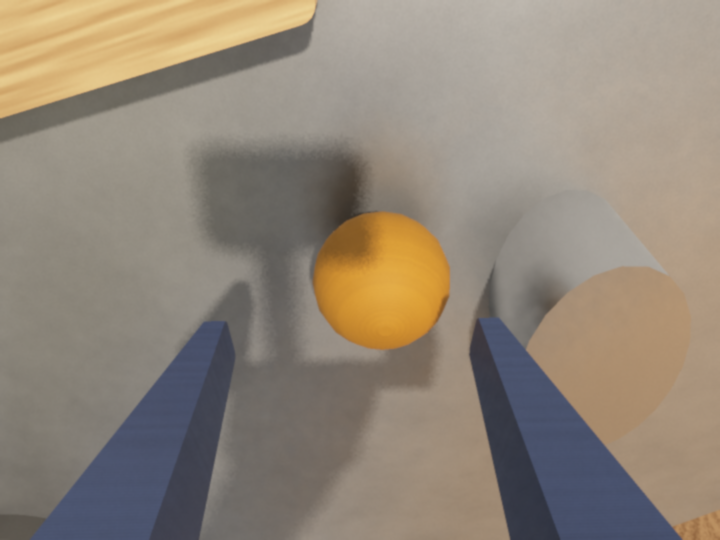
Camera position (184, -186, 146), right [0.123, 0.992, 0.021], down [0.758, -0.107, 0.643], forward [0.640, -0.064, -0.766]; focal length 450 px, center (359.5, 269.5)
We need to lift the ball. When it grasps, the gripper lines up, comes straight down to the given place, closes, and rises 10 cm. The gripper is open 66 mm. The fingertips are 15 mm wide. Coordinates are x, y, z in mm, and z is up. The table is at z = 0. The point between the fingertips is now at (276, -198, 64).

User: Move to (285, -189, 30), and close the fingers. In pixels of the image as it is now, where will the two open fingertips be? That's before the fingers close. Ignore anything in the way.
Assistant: (285, 277) and (478, 275)

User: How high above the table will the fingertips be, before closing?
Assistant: 30 mm

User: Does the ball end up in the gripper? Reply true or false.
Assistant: true
